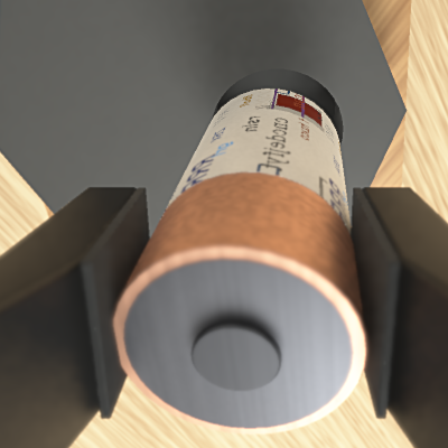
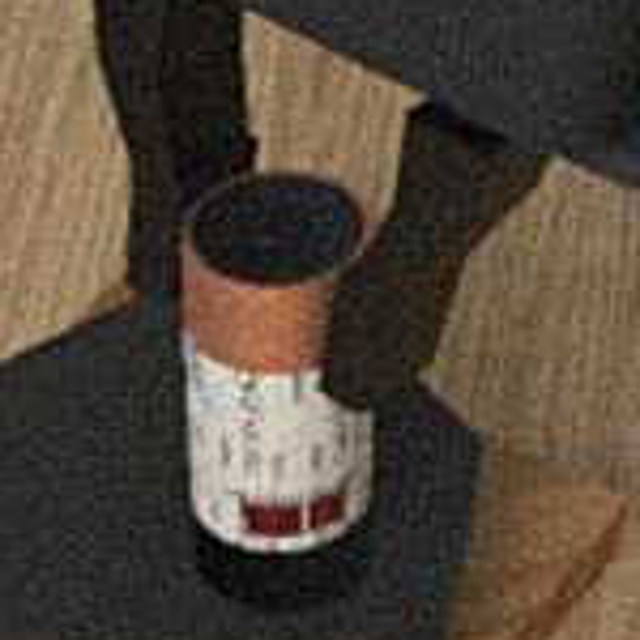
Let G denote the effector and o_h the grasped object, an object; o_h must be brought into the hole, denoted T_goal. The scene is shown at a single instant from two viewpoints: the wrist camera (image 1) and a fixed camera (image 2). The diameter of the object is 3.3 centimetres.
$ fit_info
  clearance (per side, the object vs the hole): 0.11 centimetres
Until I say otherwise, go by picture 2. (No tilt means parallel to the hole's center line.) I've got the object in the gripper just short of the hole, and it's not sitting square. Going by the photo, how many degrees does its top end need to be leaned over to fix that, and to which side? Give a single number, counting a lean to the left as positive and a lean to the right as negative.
-2°
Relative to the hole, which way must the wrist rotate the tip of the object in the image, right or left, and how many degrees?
Left, 2 degrees
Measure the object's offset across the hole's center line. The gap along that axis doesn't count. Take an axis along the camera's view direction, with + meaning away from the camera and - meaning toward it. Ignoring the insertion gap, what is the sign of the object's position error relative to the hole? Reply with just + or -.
+
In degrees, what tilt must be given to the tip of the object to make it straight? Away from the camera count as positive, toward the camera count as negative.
+4°
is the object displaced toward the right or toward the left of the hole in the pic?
toward the left
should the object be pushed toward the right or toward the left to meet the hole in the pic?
toward the right
